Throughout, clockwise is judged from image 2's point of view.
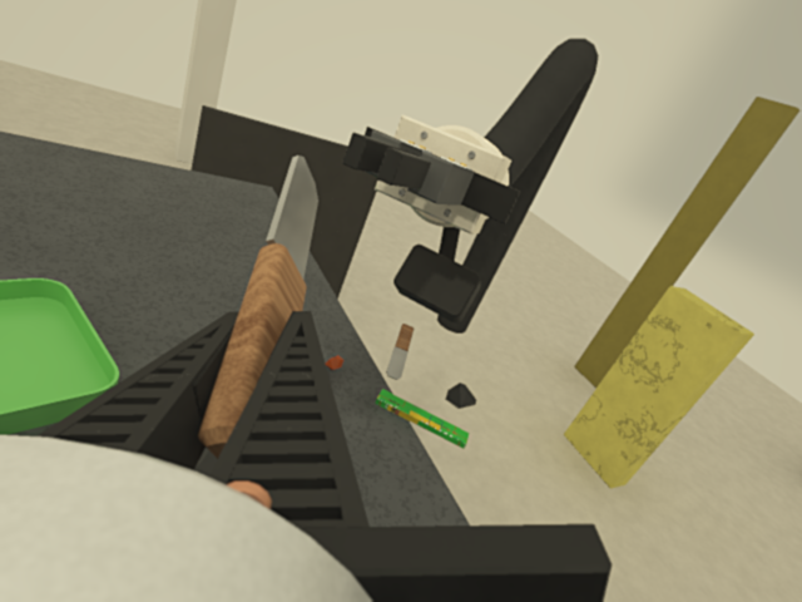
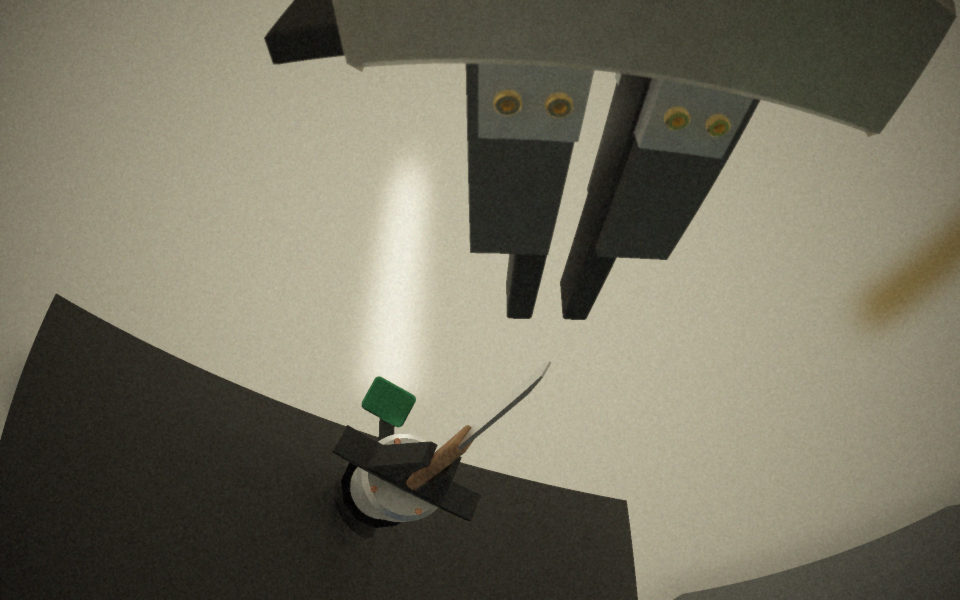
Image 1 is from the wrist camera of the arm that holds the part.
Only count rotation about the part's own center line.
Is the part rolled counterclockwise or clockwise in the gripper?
clockwise
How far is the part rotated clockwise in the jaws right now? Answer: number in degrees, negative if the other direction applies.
15
